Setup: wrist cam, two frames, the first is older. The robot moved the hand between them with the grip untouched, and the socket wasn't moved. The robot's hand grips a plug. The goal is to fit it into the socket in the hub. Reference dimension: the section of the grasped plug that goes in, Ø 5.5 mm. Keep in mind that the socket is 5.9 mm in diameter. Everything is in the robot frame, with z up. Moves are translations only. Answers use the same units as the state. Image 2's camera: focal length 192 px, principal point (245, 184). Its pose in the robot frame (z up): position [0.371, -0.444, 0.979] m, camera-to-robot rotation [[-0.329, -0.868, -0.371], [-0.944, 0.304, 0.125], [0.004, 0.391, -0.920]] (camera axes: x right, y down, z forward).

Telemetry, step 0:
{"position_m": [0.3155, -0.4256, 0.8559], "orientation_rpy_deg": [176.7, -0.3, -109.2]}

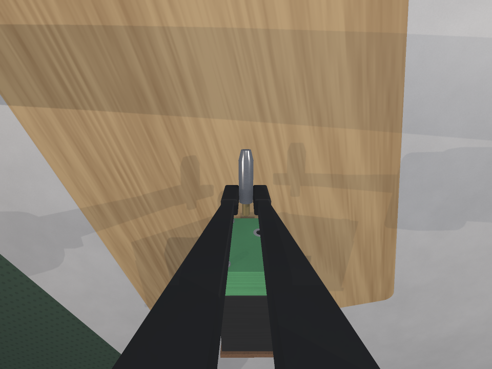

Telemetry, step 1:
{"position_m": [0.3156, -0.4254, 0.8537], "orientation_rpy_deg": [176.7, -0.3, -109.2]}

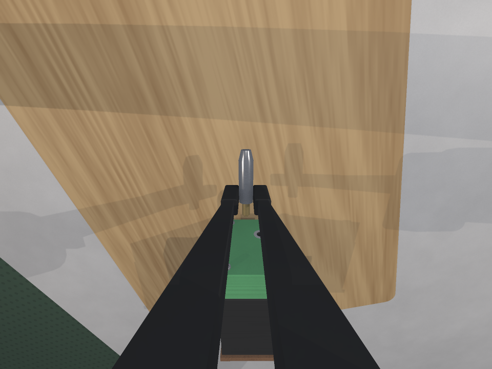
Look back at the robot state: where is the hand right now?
[0.3156, -0.4254, 0.8537]

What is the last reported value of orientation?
[176.7, -0.3, -109.2]

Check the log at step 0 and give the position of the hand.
[0.3155, -0.4256, 0.8559]
